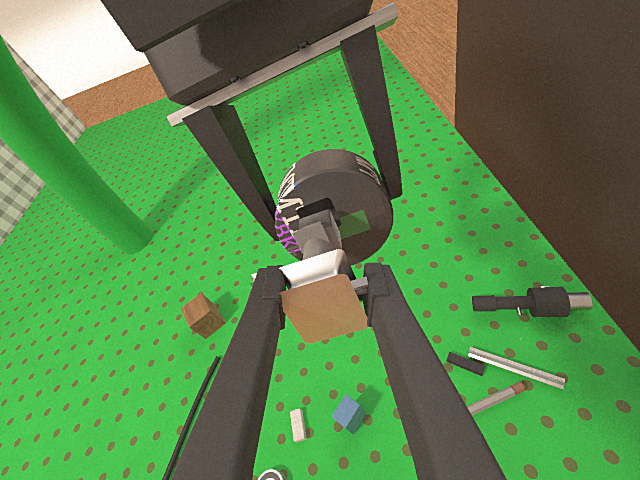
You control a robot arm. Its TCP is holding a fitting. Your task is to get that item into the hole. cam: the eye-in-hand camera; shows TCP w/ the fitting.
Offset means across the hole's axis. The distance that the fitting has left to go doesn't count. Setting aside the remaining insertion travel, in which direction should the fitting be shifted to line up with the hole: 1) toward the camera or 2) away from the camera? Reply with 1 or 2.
1
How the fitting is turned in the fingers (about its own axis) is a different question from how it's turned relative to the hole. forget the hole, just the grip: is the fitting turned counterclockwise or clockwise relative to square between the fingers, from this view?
counterclockwise
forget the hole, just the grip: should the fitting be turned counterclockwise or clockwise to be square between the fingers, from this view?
clockwise
